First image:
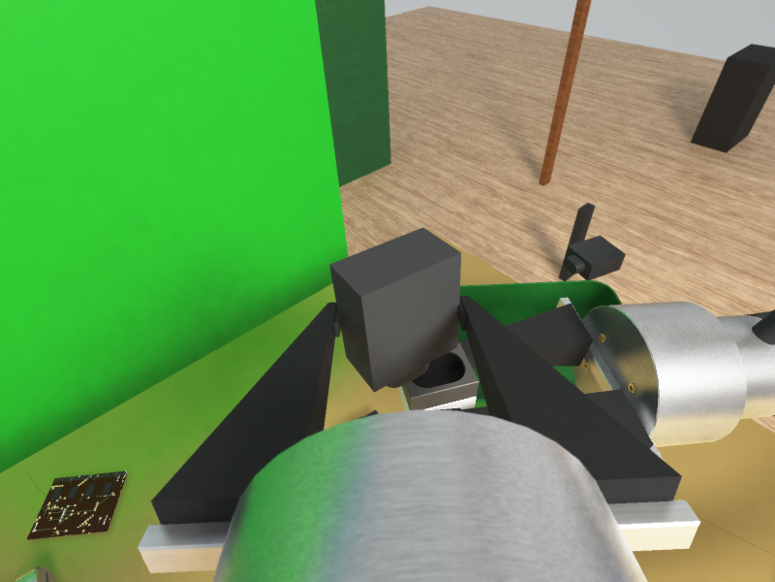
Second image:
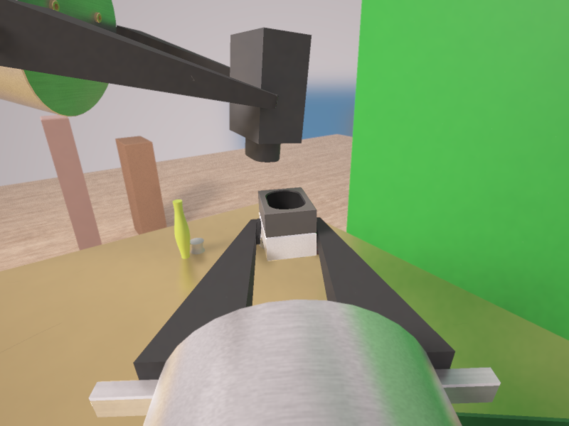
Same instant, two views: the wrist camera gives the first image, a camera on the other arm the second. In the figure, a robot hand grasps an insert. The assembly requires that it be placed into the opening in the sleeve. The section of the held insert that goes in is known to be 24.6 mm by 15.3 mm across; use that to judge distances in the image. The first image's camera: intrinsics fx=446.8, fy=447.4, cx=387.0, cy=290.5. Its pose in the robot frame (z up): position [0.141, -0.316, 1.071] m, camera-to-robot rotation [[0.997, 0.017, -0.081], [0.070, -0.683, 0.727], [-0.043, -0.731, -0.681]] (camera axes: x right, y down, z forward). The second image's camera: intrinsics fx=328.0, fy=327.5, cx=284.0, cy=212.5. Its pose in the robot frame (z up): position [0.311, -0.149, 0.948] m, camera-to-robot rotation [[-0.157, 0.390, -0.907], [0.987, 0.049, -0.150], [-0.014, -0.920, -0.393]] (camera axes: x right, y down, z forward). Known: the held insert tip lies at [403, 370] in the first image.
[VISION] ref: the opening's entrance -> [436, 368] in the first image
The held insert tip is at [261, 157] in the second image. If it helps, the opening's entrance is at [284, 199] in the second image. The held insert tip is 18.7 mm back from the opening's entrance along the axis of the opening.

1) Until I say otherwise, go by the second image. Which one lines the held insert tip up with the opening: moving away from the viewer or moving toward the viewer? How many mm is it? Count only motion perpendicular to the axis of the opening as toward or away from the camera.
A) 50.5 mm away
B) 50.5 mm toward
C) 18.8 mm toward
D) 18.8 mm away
C
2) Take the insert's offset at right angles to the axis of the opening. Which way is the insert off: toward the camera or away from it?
Away from the camera, 18.8 mm.
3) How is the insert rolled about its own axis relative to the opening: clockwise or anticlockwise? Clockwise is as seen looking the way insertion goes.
Anticlockwise
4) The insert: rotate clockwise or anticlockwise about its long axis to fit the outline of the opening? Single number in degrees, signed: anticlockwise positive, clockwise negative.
-18
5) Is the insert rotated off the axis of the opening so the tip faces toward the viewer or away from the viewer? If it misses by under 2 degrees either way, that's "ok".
ok
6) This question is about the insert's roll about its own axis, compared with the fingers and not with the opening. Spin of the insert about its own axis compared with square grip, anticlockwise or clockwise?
Anticlockwise
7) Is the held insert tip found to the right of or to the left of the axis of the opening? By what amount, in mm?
Left, 11.6 mm
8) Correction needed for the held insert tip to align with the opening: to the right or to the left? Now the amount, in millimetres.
Right, 11.6 mm
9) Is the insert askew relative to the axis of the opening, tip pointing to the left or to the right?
Left
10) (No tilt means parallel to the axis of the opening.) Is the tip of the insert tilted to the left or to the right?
The tip is tilted to the left.
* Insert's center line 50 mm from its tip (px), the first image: [397, 283]
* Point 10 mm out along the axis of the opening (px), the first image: [437, 356]
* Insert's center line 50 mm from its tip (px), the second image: [266, 60]
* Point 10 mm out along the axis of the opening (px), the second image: [284, 181]
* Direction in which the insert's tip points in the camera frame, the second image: [-0.07, 0.92, 0.37]
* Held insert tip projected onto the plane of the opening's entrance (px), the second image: [263, 188]
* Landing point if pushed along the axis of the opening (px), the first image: [403, 393]
